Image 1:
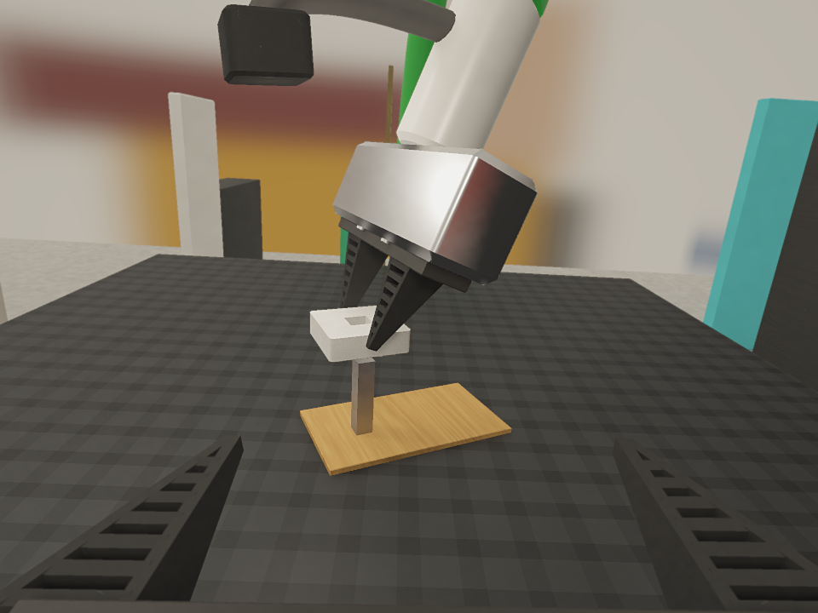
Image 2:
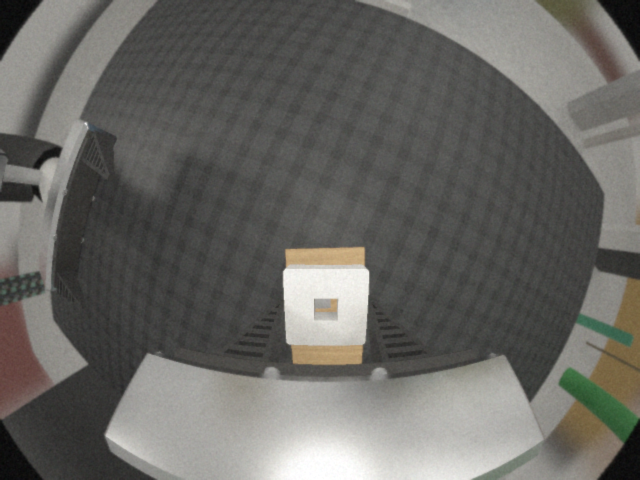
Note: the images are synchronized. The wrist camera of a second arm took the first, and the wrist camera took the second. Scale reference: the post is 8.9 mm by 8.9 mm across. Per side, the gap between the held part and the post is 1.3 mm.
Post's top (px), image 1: [363, 358]
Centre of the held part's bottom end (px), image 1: [358, 342]
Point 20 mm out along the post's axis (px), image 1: [364, 322]
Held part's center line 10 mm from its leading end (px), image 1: [358, 323]
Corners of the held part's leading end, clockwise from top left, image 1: [309, 332], [380, 324], [410, 352], [329, 363]
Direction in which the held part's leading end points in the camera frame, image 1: [-0.06, 0.95, 0.30]
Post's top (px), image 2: [322, 301]
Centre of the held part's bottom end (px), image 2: [326, 301]
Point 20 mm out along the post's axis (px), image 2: [322, 314]
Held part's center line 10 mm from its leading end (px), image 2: [326, 308]
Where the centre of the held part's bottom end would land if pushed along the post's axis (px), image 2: [326, 296]
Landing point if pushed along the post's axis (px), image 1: [357, 358]

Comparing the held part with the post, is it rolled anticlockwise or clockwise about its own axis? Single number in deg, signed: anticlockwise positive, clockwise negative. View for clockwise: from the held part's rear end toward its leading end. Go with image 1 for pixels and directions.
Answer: -1.4

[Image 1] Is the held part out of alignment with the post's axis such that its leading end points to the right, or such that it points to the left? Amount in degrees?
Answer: 0.0°

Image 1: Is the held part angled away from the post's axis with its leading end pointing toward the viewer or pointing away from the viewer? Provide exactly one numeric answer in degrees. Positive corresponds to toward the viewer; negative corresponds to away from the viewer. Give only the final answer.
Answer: 0.0

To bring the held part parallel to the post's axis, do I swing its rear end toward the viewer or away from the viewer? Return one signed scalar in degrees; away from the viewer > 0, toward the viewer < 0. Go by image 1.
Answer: 0.0

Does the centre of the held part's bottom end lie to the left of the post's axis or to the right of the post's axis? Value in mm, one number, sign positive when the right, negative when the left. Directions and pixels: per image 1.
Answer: -3

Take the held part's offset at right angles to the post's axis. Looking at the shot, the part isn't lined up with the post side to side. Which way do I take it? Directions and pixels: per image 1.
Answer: Right

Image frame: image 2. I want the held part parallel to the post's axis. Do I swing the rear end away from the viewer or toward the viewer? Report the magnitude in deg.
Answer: 0.0°
